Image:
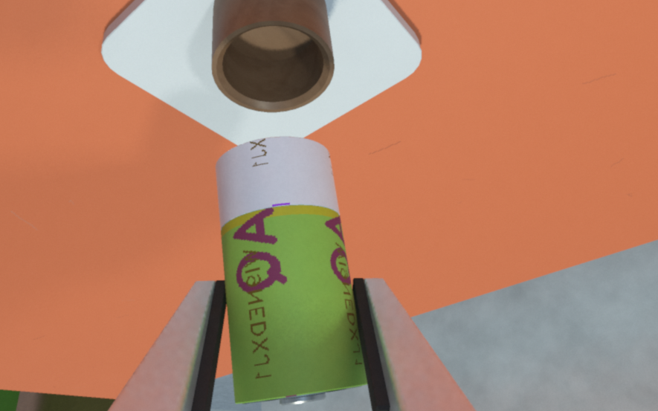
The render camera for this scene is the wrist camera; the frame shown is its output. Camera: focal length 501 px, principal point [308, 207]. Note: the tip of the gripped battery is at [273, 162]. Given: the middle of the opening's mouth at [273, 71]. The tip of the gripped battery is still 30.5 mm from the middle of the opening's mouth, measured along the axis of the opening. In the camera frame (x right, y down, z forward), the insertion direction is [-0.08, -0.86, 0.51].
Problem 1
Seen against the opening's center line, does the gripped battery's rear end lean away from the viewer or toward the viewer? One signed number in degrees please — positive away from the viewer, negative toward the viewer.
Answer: 10.8
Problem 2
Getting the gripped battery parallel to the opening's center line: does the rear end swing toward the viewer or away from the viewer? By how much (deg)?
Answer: 10.8 deg toward
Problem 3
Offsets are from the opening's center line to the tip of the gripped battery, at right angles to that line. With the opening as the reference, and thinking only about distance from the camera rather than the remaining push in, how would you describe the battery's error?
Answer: Closer to the camera than the target
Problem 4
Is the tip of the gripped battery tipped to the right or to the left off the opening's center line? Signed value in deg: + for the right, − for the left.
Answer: -3.8
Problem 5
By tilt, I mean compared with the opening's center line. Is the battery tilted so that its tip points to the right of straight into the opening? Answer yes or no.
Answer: no
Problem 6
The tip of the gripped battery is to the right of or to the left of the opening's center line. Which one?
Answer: left
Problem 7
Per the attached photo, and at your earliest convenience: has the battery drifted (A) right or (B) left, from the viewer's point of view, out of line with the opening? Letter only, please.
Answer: B
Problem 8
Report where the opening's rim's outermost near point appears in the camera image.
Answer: [271, 30]
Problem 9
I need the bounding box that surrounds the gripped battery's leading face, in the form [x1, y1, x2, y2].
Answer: [215, 135, 329, 185]
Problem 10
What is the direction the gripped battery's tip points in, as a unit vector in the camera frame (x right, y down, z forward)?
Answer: [-0.14, -0.93, 0.33]
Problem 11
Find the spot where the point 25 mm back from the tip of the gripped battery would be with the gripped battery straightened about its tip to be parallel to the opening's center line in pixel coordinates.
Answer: [278, 263]
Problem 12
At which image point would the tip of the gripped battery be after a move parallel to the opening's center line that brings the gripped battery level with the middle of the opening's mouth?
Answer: [268, 66]
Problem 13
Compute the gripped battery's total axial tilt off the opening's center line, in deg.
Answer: 11.4
